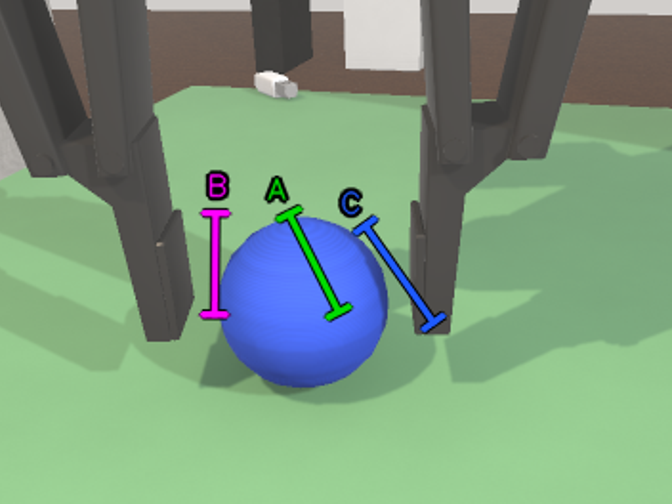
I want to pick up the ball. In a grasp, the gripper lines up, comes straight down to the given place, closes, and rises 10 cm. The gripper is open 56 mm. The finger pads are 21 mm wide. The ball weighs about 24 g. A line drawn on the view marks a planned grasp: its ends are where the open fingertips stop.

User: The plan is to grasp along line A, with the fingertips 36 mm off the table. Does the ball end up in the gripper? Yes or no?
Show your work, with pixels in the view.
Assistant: Open fingertips: (289, 214) and (338, 311)
Way in: clear.
The fingers overlap it by 7 mm from their tips.
They meet a corner or a slope.
That's too steep for friction to hold.
Answer: No
